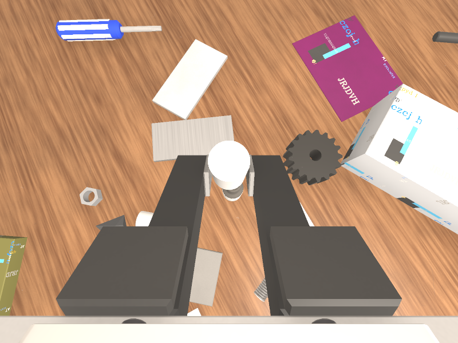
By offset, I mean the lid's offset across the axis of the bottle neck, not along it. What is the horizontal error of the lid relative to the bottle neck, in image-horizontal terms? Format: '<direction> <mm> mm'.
left 3 mm
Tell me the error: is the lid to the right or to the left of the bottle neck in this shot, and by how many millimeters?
To the left, 3 millimeters
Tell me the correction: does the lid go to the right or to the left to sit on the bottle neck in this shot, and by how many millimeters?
To the right, 3 millimeters
